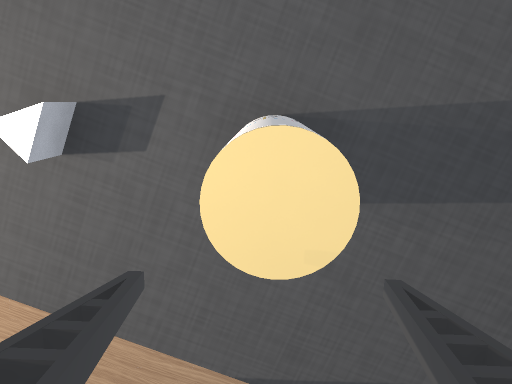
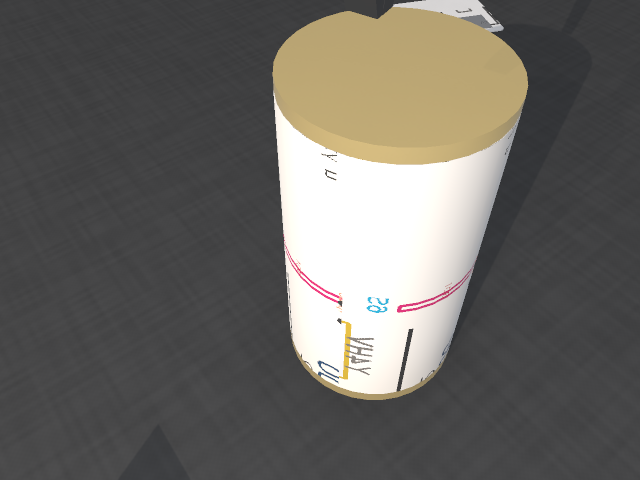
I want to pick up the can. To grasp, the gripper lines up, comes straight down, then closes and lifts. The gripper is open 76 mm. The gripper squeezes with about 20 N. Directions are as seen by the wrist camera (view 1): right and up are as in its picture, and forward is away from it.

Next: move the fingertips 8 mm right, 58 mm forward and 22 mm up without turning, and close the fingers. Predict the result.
It's held firmly, and lifts cleanly.

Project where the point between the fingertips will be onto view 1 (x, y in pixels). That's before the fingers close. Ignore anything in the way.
(277, 205)

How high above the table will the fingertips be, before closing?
100 mm

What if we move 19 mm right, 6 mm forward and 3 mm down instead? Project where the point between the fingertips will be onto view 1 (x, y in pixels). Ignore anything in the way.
(319, 289)
